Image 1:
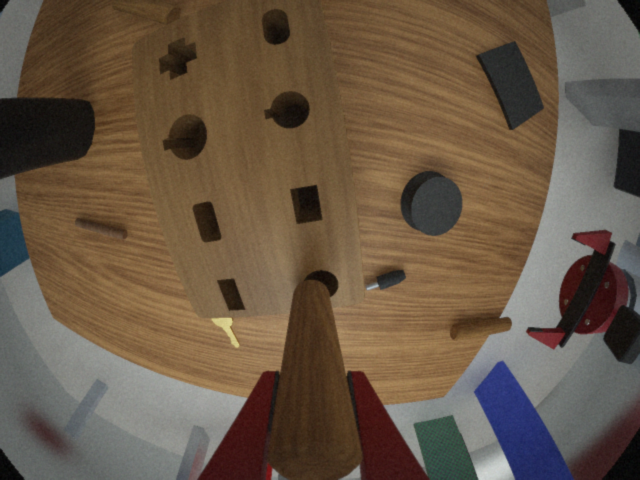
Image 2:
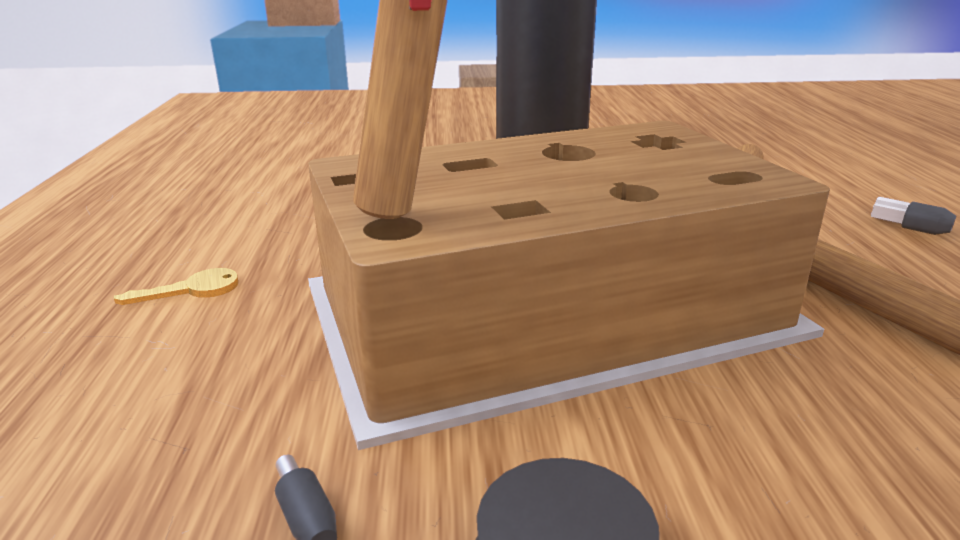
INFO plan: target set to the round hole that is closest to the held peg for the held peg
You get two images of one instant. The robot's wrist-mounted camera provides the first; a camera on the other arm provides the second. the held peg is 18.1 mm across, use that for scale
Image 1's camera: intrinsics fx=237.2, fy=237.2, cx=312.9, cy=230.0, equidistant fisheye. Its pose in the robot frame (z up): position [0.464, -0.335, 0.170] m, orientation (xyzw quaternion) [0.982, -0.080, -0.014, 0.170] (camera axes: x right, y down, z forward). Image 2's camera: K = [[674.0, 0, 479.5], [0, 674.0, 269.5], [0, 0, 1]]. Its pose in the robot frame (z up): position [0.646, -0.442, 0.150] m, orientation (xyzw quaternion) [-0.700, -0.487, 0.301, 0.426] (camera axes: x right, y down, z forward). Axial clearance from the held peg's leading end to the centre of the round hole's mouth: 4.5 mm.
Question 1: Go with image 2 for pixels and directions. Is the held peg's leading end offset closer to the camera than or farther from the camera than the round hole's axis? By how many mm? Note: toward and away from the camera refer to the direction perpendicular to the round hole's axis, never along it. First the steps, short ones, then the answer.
Image 2: tip at (381, 209), round hole at (392, 228)
Image 1: tip at (311, 295), round hole at (320, 285)
Let g be the gap along the axis, d the offset away from image 2's camera, and s the offset to the right in image 2
s ≈ -3.1 mm
In image 2 it looks 6.0 mm out along the axis: 0.92 g + 0.4 d = 6.0
In image 1 it looks -5.1 mm across the axis (right is positive): -1.0 d + 0.1 s = -5.1
Solving: g = 4.4 mm, d = 4.8 mm
Final answer: Farther, 4.8 mm

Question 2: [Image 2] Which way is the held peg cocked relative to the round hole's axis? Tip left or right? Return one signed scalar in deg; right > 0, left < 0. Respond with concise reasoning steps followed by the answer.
Tip at (381, 209)
50 mm back along its center line: (406, 45)
If it were straight, that would be at (368, 41)
The difference has a component of 38.2 px right
At about 3.62 px/mm, that's 38.2 / 3.62 = 10.6 mm
Its rear end leans asin(10.6 / 50) = 12° that way, so its tip points left
Final answer: -12
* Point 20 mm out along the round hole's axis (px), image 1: (322, 309)
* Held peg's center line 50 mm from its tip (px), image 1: (312, 356)
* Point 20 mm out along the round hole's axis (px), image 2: (388, 166)
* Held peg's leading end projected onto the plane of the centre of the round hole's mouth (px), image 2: (382, 222)
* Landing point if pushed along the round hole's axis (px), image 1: (311, 290)

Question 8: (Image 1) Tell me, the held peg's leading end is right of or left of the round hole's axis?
Left

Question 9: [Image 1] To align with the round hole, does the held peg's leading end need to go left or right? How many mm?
Right, 5.0 mm

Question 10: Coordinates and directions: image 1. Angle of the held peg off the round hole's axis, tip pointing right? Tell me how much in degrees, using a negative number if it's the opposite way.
-1
